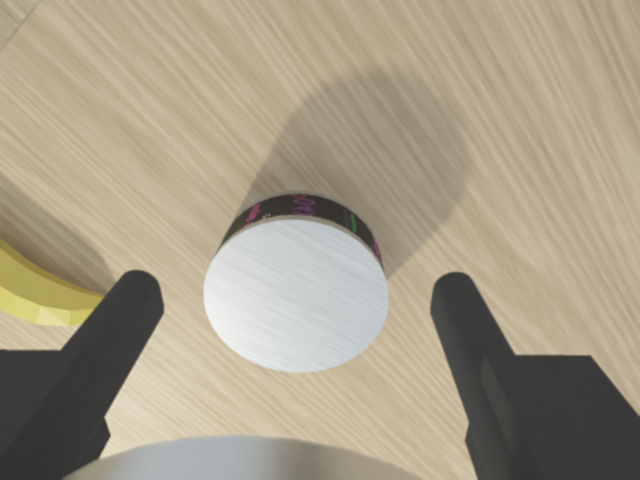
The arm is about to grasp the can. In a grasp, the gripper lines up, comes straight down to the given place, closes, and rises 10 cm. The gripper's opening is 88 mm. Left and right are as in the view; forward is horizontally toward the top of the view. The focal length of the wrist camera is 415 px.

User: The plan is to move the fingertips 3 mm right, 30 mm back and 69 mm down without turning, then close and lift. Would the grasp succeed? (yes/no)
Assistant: no

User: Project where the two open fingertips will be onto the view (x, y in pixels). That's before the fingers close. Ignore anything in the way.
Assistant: (225, 267) and (398, 268)
